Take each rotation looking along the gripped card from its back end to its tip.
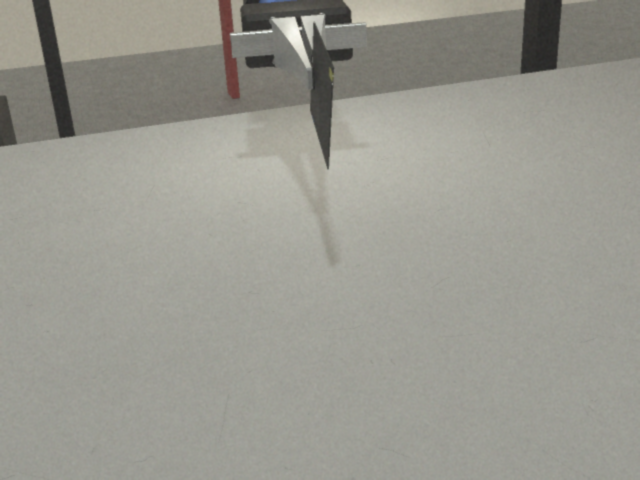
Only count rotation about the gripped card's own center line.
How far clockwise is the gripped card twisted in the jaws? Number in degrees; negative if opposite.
-5
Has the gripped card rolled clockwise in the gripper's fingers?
no
